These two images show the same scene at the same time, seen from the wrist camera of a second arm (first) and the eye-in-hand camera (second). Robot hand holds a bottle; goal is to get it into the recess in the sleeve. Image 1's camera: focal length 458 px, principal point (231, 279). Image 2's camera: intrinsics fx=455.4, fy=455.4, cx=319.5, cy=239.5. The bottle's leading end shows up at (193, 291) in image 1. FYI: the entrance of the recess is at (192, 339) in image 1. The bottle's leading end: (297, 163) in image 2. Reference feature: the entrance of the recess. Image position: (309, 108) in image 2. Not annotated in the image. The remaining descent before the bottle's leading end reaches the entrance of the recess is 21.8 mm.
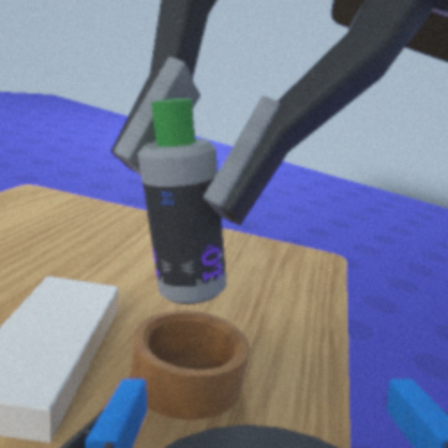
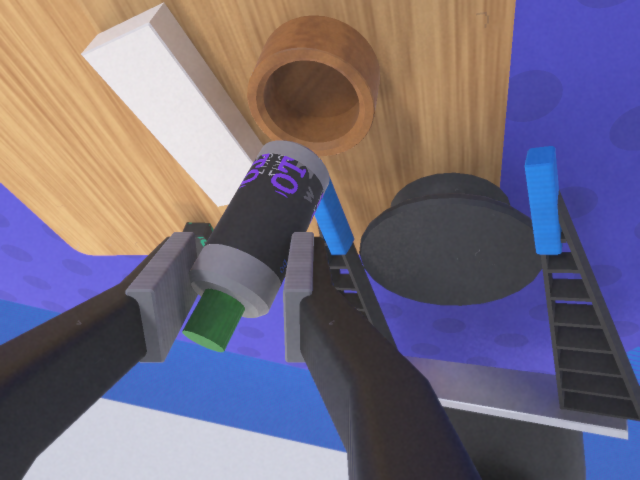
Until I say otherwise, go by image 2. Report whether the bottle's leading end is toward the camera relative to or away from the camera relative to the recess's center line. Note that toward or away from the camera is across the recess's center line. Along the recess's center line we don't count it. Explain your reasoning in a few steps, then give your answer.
Image 2: leading end at (297, 163), recess at (309, 108)
Image 1: leading end at (193, 291), recess at (192, 339)
Let g be the gap along the axis, d the offset away from image 2's camera, and s the offset to the right in image 2
s ≈ 0.8 mm
In image 2 it looks 17.0 mm out along the axis: 0.63 g + 0.78 d = 17.0
In image 1 it looks 16.2 mm out along the axis: 0.84 g - 0.42 d - 0.35 s = 16.2
Solving: g = 21.7 mm, d = 4.2 mm
=> Away

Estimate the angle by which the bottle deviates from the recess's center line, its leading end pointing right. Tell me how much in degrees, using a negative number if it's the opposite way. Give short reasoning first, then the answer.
Leading end at (297, 163)
50 mm back along its center line: (223, 302)
If it were straight, that would be at (257, 303)
The difference has a component of 33.5 px left
At about 3.94 px/mm, that's 33.5 / 3.94 = 8.5 mm
Its back end leans asin(8.5 / 50) = 10° that way, so its leading end points right
=> 10

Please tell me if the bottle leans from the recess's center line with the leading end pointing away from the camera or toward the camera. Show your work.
If it were straight, the bottle would be seen about 46° from end-on
It's seen about 55° from end-on
Its back end leans 55 - 46 = 9° away from the camera, so its leading end points toward the camera
=> Toward

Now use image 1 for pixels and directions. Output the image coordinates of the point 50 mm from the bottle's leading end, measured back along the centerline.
(176, 140)

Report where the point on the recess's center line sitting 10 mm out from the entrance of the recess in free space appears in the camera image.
(196, 315)

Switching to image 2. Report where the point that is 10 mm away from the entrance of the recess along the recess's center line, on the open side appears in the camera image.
(304, 128)

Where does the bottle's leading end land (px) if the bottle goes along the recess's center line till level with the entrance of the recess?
(309, 118)

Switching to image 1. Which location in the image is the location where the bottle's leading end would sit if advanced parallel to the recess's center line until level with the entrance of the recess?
(186, 343)

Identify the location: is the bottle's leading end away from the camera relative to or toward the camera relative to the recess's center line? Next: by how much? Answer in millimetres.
Toward, 3.7 mm
